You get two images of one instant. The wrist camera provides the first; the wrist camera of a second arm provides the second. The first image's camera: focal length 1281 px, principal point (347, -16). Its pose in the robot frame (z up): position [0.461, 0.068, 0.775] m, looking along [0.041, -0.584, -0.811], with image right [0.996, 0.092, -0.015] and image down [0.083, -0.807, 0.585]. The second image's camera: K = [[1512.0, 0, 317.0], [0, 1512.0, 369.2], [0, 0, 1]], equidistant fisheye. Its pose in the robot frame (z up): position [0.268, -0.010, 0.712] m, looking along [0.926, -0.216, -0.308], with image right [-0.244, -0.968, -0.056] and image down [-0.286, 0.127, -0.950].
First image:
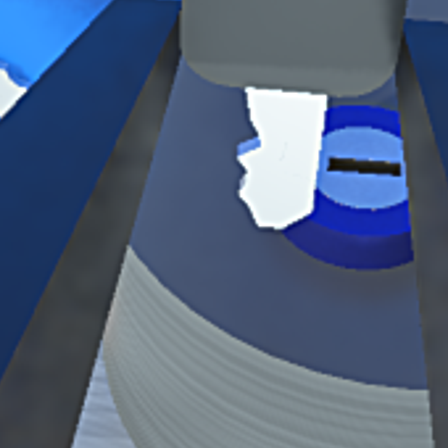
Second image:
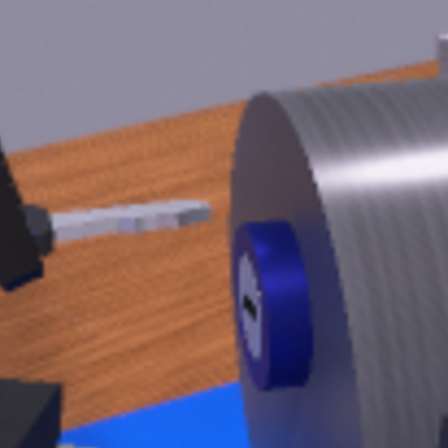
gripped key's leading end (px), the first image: (270, 220)
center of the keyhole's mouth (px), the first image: (364, 166)
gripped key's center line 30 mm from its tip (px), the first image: (292, 14)
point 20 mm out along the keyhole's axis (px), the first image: (380, 46)
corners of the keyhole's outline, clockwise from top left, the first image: (327, 156), (401, 162), (401, 176), (327, 171)
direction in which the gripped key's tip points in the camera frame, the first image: [-0.11, 0.81, 0.58]
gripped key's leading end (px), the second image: (209, 211)
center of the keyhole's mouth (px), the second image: (250, 307)
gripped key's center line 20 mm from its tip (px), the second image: (58, 227)
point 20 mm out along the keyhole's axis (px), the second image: (111, 324)
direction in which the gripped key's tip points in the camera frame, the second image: [0.97, -0.12, 0.20]
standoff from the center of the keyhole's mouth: 0.0067 m
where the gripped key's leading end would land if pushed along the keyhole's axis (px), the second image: (259, 205)
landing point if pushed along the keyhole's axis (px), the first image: (267, 259)

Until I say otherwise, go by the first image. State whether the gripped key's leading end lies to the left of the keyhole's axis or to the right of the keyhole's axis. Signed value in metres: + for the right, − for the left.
-0.0107

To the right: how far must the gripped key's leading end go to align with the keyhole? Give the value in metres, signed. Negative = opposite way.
0.0107

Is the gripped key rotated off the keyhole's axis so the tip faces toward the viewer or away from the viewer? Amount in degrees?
0°

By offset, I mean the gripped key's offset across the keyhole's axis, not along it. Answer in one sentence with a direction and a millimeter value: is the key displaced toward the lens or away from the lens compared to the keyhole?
It is displaced 17.5 mm toward the lens.

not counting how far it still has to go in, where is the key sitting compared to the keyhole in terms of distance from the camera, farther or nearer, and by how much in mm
nearer, 17.5 mm

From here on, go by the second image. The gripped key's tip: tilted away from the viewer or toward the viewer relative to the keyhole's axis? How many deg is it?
toward, 1°
